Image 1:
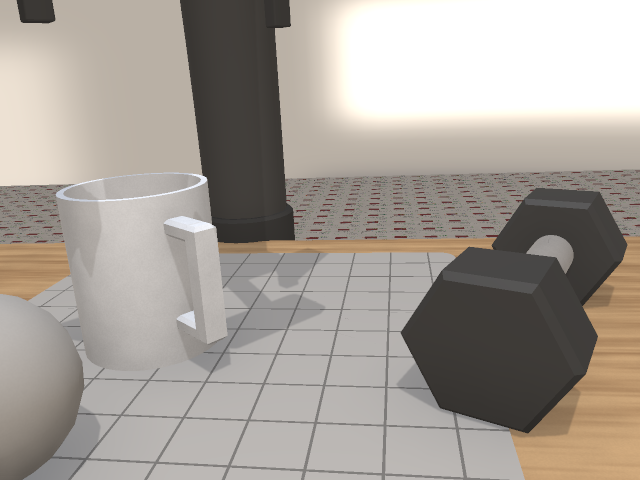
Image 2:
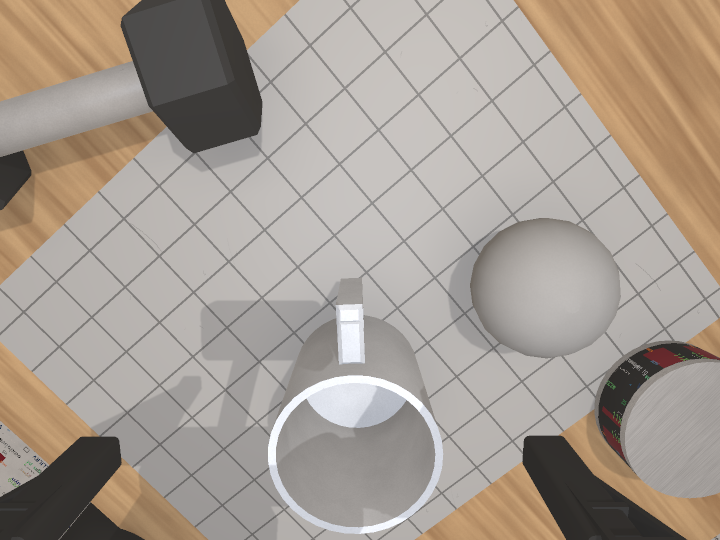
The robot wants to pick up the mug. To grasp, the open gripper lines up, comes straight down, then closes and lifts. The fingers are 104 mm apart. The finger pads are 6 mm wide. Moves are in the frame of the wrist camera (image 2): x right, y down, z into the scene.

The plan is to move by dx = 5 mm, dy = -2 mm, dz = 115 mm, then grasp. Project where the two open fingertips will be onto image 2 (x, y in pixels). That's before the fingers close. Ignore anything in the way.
(247, 358) and (452, 358)

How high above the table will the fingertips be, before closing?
54 mm

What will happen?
It's held firmly, and lifts cleanly.
